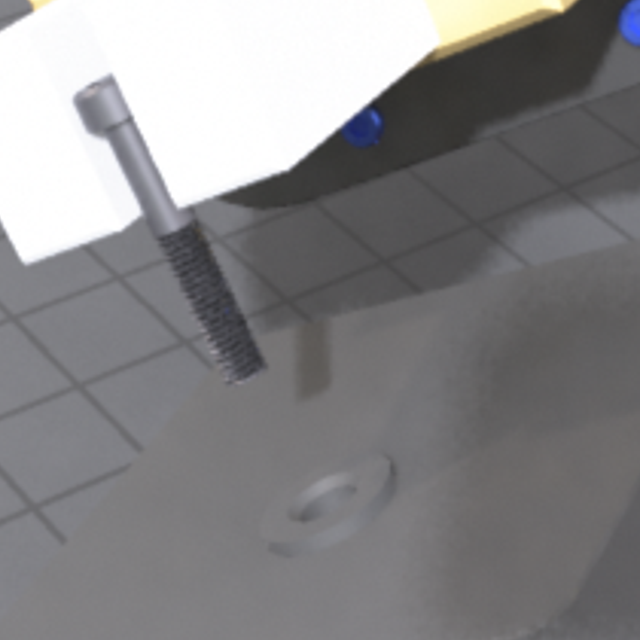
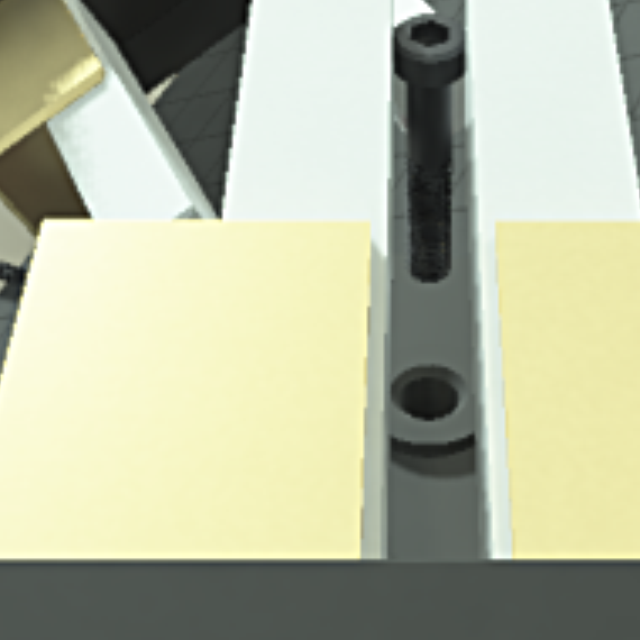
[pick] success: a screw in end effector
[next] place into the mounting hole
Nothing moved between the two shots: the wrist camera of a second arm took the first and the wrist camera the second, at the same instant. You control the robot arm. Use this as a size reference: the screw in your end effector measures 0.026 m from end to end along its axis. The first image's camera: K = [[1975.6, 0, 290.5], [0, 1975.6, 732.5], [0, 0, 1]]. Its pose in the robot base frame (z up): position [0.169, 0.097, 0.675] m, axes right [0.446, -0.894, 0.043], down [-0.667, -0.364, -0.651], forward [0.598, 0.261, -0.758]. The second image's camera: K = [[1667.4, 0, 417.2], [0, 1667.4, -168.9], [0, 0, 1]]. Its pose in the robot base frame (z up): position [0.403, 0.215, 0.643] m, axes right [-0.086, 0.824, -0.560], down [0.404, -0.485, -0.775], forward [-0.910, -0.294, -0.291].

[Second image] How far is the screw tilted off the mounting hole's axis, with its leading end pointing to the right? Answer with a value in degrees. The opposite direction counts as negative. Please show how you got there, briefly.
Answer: Leading end at (428, 267)
20 mm back along its center line: (429, 91)
If it were straight, that would be at (428, 73)
The difference has a component of 0.8 px to the right
At about 12.13 px/mm, that's 0.8 / 12.13 = 0.1 mm
Its back end leans asin(0.1 / 20) = 0° that way
=> 0

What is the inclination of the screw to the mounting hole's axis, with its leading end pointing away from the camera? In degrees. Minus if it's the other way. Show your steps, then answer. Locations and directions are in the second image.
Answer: If it were straight, the screw would be seen about 51° from end-on
It's seen about 44° from end-on
Its back end leans 51 - 44 = 7° nearer to the camera, so its leading end points further from the camera
=> 7

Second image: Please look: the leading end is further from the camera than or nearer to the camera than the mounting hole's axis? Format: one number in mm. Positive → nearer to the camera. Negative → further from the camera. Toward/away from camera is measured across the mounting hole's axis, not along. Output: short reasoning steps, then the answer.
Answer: The second image: leading end at (428, 267), mounting hole at (429, 391)
The first image: leading end at (247, 376), mounting hole at (324, 497)
Let g be the gap along the axis, d the offset away from the second image's camera, and s the offset to the right in the second image
s ≈ 0.0 mm
In the second image it looks 10.3 mm out along the axis: 0.74 g + 0.68 d = 10.3
In the first image it looks 11.8 mm out along the axis: 0.92 g - 0.31 d + 0.24 s = 11.8
Solving: g = 13.1 mm, d = 0.9 mm
=> -0.9
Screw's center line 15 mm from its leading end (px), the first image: (167, 209)
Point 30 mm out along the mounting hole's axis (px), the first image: (150, 193)
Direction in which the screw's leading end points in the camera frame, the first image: [0.42, 0.82, 0.40]
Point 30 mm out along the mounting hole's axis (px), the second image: (429, 112)
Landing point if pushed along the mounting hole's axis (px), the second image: (428, 384)
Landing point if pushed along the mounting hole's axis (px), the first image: (320, 503)
